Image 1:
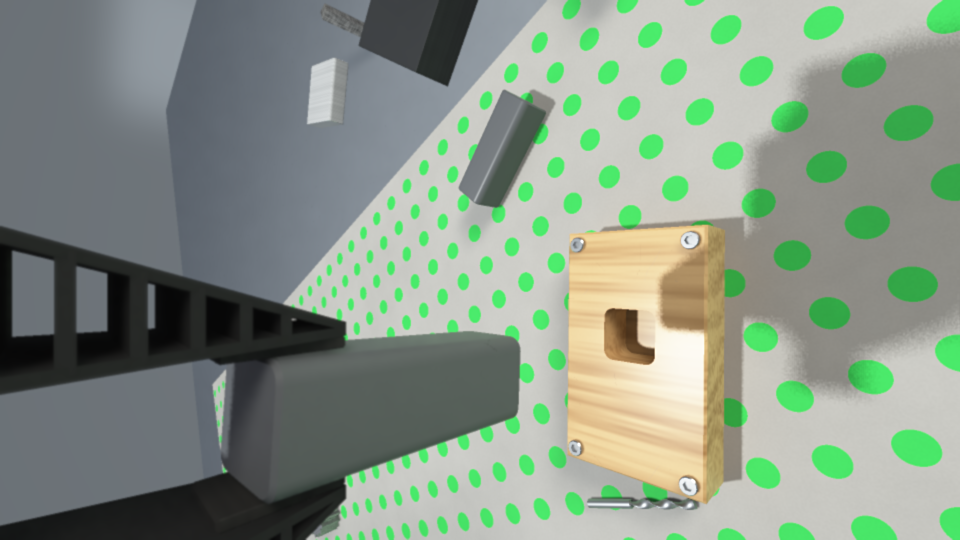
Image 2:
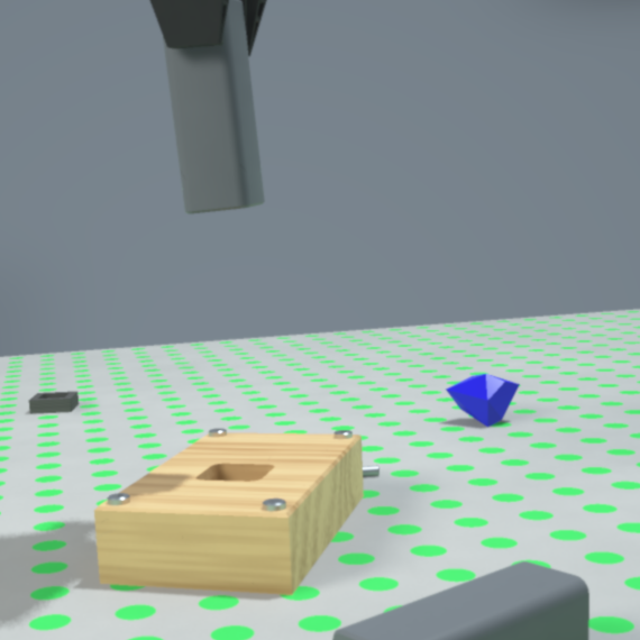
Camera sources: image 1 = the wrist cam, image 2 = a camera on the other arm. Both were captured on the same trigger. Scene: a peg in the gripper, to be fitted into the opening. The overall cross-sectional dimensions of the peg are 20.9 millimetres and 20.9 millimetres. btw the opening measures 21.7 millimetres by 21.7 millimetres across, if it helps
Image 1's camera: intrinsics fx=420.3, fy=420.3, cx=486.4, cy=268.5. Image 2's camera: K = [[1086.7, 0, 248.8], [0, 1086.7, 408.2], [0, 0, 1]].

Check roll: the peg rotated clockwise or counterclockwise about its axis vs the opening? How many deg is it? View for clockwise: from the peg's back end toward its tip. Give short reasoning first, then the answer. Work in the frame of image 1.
Across its tip, its midline runs from (487, 409) to (490, 335)
Matched to the opening, that would run from (487, 409) to (490, 335)
So it's rolled about 0°
So: 0 degrees

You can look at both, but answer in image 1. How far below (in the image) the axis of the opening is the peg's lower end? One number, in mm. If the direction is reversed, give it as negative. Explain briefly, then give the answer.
Tip at (489, 372), opening at (628, 335)
Gap along the axis ≈ 82.3 mm
Pushed straight in, it lands at (626, 339)
Its miss has a component of 3.0 px down in the image
Scale that way ≈ 2.52 px/mm
Offset = 3.0 / 2.52 = 1.2 mm
So: 1.2

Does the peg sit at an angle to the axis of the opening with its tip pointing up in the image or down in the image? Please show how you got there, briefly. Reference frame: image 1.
Tip at (489, 372)
50 mm back along its center line: (307, 408)
If it were straight, that would be at (299, 418)
The difference has a component of 8.1 px up in the image
At about 5.83 px/mm, that's 8.1 / 5.83 = 1.4 mm
Its back end leans asin(1.4 / 50) = 2° that way, so its tip points down in the image
So: Down

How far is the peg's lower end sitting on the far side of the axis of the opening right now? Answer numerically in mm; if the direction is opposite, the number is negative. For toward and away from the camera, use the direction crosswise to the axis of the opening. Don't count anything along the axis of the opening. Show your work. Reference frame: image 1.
Image 1: tip at (489, 372), opening at (628, 335)
Image 2: tip at (225, 208), opening at (235, 472)
Let g be the gap along the axis, d the offset away from image 1's camera, and s the offset downward in image 1
s ≈ 1.2 mm
In image 1 it looks 36.9 mm out along the axis: 0.43 g + 0.9 d - 0.01 s = 36.9
In image 2 it looks 80.1 mm out along the axis: 0.97 g + 0.25 s = 80.1
Solving: g = 82.3 mm, d = 1.7 mm
So: 1.7

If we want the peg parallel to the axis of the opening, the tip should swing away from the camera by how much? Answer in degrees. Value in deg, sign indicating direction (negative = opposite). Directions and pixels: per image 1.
-4

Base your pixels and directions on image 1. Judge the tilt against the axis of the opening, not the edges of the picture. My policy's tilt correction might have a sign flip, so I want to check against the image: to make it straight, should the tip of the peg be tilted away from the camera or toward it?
The tip should be tilted toward the camera.
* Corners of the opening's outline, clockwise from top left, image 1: (604, 307), (655, 311), (655, 366), (603, 358)
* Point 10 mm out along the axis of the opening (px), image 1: (617, 338)
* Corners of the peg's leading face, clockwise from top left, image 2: (185, 214), (206, 209), (264, 203), (246, 208)
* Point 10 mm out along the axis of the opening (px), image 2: (234, 441)
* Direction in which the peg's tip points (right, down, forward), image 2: [0.12, 0.97, 0.22]
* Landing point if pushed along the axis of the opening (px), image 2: (240, 470)
